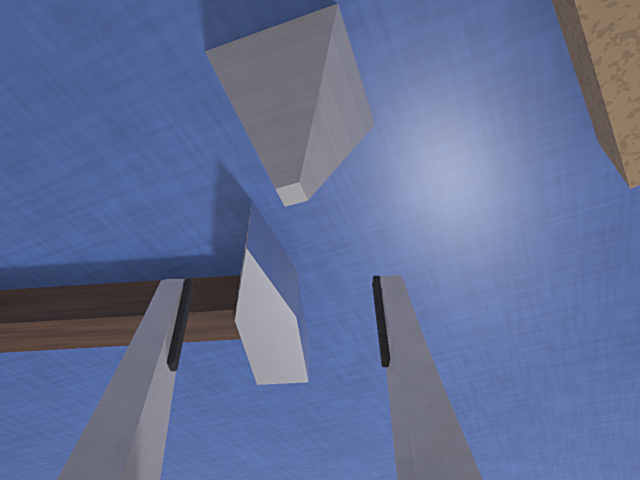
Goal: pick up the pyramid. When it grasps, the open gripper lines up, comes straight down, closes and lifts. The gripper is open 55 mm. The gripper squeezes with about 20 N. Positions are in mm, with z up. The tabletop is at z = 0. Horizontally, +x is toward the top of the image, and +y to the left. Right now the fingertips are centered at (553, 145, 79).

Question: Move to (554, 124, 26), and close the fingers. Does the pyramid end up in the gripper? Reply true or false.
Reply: false

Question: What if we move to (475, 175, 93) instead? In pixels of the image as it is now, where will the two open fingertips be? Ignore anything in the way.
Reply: (149, 432) and (287, 429)

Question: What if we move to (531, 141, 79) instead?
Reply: (216, 321) and (379, 319)
